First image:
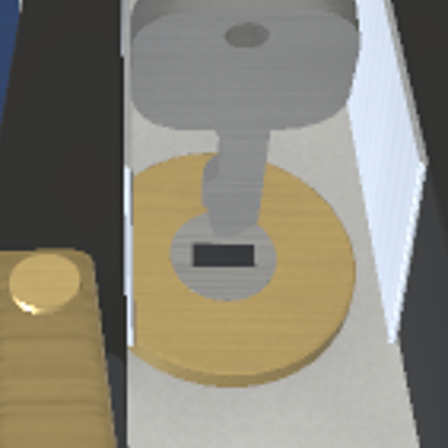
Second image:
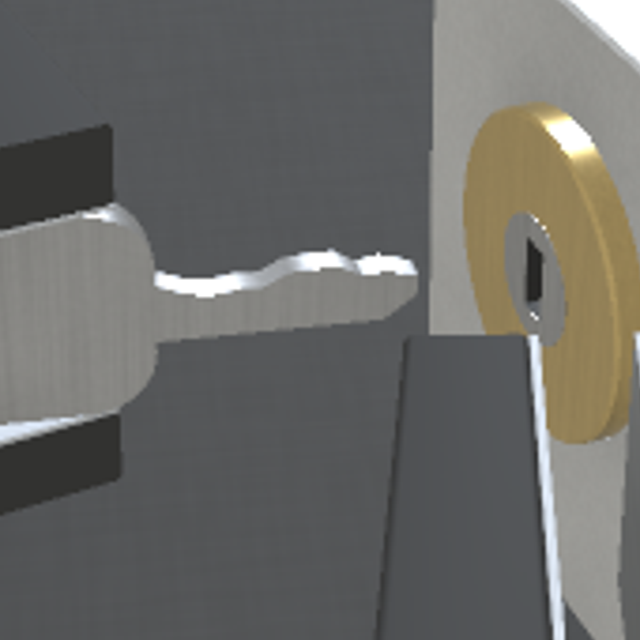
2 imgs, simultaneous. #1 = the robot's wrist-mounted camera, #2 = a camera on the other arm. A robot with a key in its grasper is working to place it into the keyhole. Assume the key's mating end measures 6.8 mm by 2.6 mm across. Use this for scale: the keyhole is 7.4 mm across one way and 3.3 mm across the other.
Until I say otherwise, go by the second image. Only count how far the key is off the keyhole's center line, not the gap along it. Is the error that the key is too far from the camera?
Yes

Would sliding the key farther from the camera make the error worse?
Yes

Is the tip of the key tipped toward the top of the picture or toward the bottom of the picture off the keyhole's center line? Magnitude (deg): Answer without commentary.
8° down

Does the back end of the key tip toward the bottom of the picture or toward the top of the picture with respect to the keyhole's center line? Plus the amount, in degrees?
8° up

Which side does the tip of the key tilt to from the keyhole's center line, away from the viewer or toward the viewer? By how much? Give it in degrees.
5° toward

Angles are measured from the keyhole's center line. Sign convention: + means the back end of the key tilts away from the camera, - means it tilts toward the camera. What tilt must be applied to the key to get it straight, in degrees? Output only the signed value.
-5

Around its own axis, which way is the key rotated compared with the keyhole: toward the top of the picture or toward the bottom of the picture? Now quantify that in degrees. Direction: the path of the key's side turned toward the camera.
0°
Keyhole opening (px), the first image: (223, 255)
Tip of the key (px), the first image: (225, 226)
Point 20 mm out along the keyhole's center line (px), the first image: (241, 151)
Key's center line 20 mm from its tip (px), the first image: (234, 135)
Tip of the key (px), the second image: (413, 277)
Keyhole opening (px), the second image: (534, 279)
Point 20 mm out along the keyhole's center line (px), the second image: (333, 329)
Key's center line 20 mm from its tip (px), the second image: (198, 298)
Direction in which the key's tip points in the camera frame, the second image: [0.96, -0.12, 0.23]
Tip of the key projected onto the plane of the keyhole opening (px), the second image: (518, 252)
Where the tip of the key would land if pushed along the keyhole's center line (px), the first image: (216, 279)

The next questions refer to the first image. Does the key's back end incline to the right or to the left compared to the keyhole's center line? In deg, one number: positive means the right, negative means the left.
-2

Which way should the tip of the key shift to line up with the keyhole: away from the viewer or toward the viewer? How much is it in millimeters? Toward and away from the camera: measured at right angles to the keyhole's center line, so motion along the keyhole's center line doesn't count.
3 mm away
